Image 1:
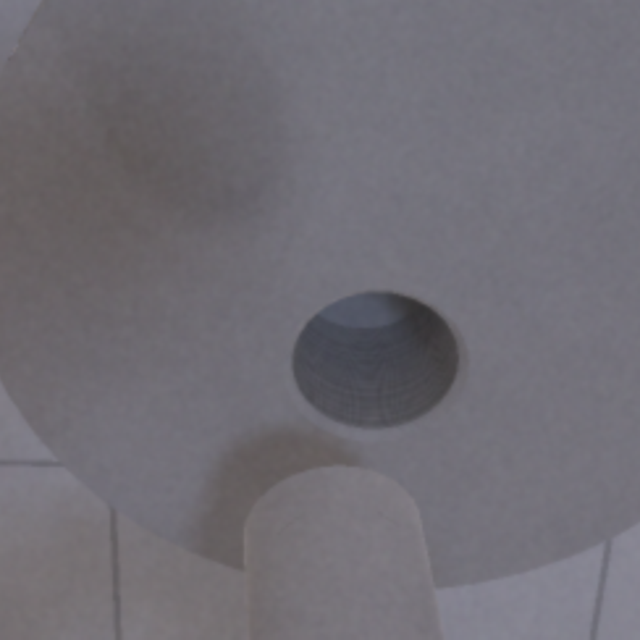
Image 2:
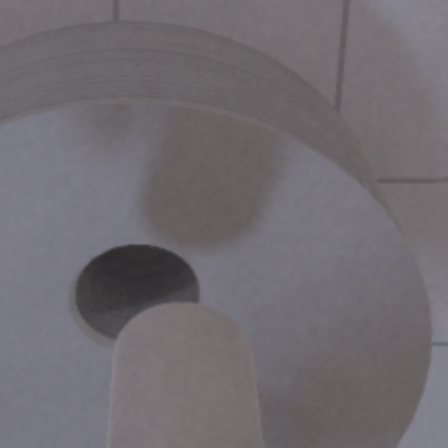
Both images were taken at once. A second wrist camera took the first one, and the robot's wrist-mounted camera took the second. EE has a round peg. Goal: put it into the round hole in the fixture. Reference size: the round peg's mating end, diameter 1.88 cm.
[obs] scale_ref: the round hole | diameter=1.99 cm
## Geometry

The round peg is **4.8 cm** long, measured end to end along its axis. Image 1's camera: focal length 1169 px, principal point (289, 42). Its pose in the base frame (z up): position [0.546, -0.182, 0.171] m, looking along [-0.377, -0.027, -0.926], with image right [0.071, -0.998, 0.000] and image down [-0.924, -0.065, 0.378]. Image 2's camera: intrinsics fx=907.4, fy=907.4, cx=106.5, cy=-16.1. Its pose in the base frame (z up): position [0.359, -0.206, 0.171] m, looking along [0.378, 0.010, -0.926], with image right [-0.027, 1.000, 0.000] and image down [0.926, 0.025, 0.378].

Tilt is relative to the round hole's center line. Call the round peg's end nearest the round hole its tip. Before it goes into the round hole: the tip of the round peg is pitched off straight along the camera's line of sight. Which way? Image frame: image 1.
Toward the lens
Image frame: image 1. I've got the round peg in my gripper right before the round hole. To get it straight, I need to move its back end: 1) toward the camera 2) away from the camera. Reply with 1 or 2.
1
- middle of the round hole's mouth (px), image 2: (137, 299)
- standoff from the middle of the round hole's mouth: 17.1 mm
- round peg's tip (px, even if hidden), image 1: (330, 518)
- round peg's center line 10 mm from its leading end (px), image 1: (340, 597)
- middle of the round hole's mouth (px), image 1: (376, 368)
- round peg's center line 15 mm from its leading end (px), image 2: (184, 436)
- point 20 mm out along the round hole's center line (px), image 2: (142, 401)
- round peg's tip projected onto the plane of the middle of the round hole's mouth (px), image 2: (174, 265)
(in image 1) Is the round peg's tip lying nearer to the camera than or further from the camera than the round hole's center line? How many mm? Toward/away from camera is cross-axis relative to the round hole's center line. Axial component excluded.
further, 5.9 mm
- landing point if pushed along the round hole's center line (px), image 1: (326, 411)
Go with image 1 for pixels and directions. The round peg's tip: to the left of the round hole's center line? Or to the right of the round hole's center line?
left
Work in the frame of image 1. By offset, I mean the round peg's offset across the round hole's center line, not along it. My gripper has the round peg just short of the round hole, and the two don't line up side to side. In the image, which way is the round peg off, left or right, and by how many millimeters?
Left, 6.3 mm
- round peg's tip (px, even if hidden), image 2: (182, 348)
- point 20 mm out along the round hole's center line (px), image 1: (389, 491)
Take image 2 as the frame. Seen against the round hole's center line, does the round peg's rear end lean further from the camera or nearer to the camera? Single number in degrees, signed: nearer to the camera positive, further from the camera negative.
2.8
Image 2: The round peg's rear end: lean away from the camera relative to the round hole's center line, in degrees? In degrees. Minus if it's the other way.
-2.8
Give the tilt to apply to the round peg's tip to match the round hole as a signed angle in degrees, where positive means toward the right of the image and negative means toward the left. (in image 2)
-3.5°
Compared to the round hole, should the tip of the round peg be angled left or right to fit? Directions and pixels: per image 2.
Left.
